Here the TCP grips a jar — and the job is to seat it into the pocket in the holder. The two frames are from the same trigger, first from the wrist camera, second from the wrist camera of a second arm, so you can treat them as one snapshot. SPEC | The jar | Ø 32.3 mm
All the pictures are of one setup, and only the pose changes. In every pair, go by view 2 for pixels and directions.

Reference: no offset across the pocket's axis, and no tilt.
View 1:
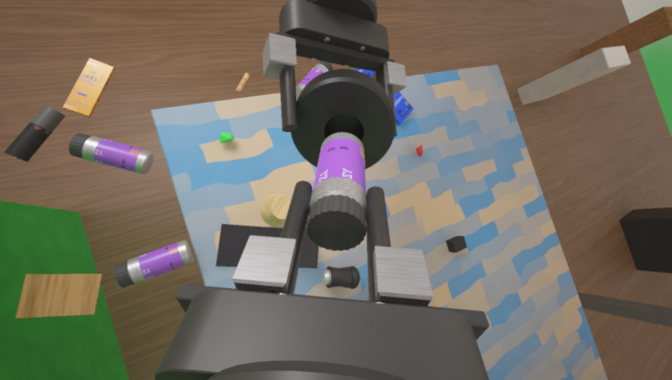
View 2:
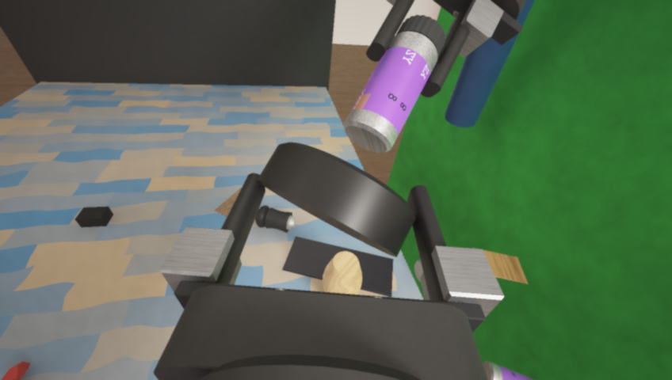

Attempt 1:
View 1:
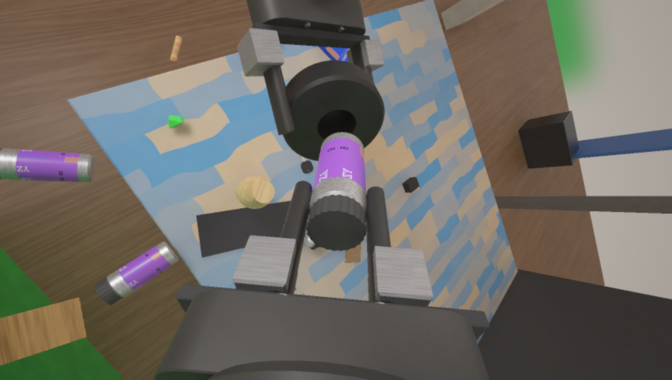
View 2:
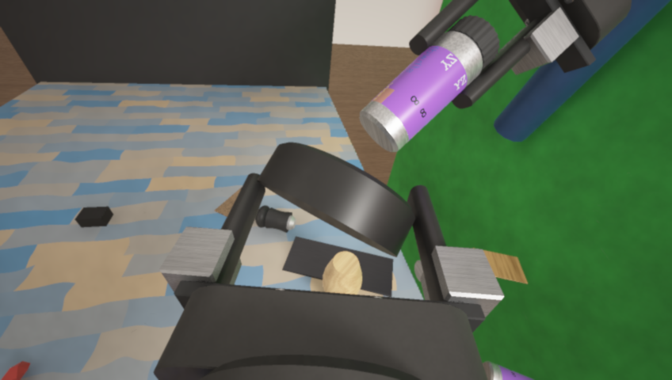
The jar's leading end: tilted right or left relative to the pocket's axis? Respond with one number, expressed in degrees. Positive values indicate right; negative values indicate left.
-18
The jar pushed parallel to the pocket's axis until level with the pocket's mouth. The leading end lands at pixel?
[349, 183]
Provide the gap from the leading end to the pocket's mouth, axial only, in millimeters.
33.7

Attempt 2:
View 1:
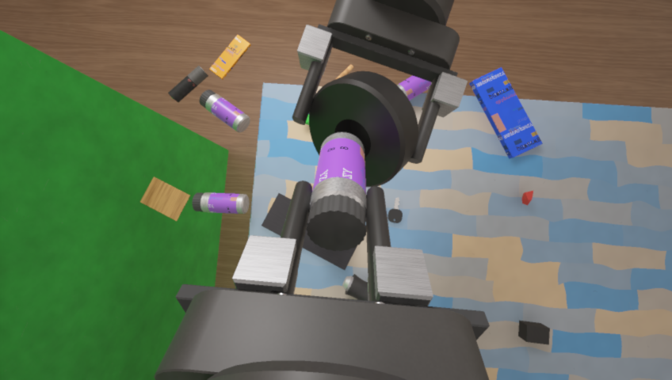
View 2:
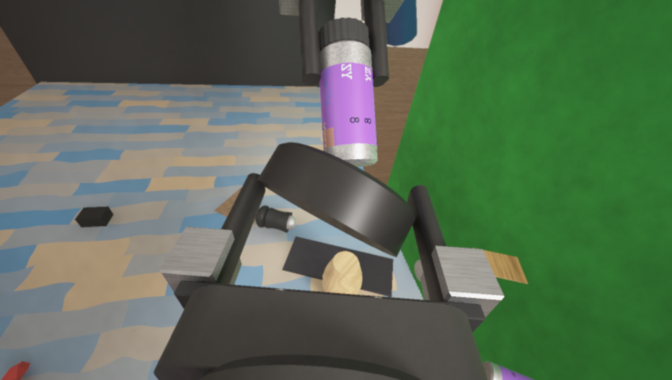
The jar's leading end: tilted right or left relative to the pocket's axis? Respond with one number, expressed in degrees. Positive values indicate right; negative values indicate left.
32
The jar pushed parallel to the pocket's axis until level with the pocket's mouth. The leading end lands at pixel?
[342, 181]
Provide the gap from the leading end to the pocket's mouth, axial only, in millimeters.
11.5

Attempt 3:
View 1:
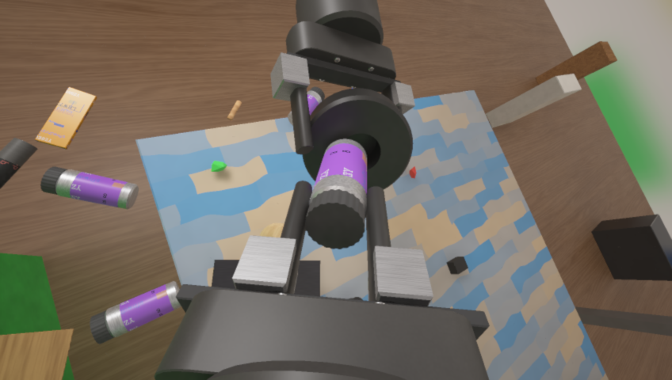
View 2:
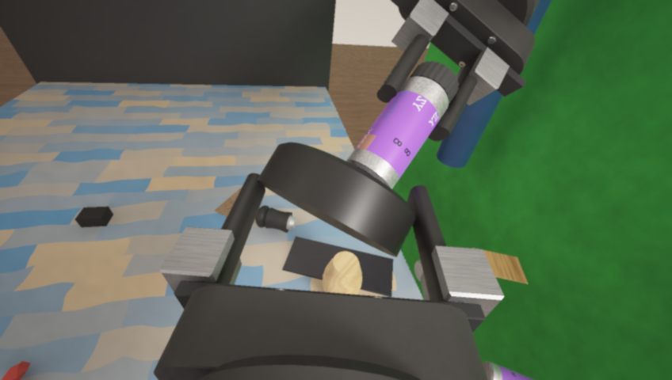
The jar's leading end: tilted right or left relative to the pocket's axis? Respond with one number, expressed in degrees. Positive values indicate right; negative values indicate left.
-7
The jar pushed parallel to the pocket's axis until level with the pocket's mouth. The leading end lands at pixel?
[359, 190]
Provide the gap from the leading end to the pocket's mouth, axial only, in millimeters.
8.2
